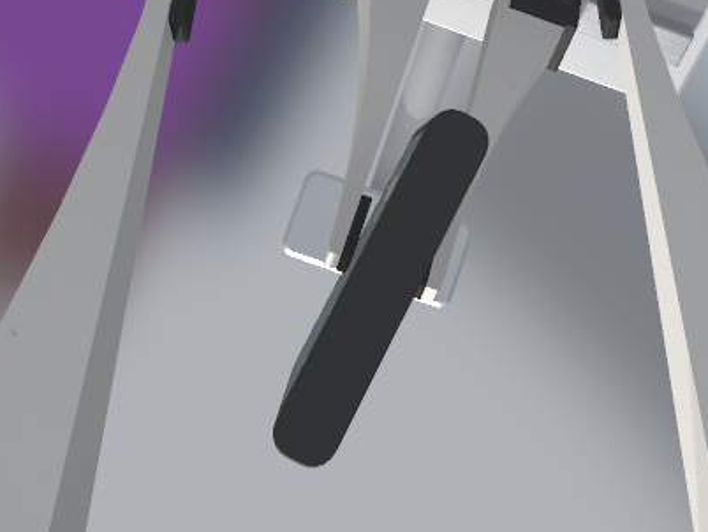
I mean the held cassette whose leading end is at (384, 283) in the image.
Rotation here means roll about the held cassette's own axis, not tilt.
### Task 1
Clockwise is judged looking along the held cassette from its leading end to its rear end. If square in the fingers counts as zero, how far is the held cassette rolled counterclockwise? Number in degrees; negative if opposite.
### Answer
-8
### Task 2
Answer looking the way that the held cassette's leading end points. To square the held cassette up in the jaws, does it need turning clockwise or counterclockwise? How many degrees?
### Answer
Clockwise, 8 deg
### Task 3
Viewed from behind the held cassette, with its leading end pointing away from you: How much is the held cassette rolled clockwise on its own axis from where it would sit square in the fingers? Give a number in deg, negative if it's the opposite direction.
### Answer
-8
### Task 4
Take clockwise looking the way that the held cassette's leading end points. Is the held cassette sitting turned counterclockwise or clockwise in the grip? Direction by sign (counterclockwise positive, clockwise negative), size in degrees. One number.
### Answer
+8
